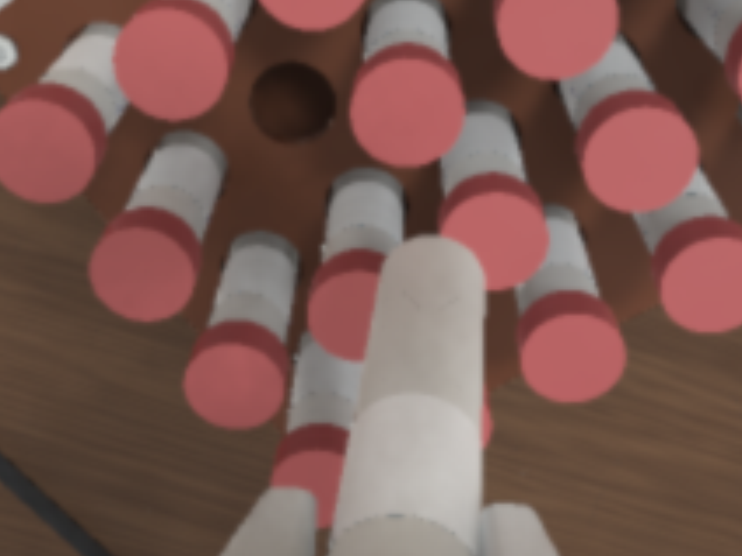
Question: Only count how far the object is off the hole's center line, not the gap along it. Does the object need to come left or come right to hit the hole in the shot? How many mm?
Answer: Left, 22.2 mm
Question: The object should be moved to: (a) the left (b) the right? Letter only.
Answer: a
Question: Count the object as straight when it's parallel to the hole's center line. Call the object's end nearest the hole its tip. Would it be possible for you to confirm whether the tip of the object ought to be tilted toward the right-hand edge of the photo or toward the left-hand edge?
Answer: It ought to be tilted toward the left-hand edge.
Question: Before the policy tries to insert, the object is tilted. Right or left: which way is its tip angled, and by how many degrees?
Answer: Right, 4 degrees
